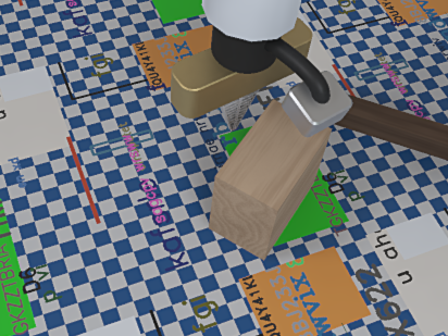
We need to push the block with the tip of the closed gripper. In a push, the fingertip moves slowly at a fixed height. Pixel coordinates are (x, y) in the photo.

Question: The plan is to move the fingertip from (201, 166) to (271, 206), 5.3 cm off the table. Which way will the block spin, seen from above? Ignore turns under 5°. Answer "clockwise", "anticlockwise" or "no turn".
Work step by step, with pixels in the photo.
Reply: In the photo, it goes mostly right.
The center of mass is at (268, 180). Projected to the push's height, it's at (270, 172).
The push's line passes below the center of mass.
Pushing right, below the center of mass, turns it counterclockwise.
Answer: anticlockwise
